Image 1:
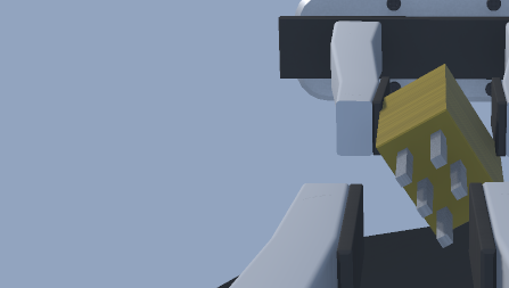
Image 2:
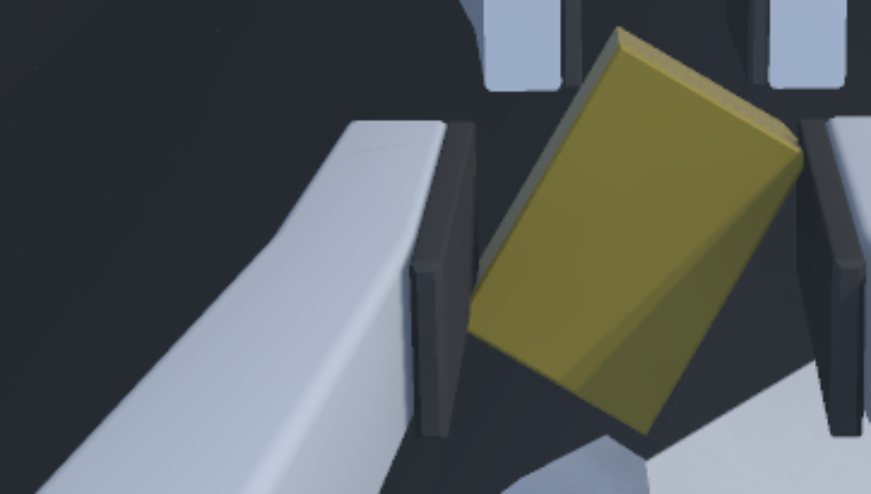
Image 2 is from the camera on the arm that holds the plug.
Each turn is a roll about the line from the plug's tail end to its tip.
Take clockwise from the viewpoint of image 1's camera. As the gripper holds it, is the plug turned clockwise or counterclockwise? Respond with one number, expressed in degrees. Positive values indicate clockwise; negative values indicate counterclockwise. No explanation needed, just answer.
-31

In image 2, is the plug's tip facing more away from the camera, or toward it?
away

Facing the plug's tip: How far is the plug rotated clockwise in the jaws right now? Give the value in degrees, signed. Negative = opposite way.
-31

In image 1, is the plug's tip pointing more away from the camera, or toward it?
toward

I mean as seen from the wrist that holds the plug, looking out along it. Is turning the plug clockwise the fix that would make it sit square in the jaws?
no
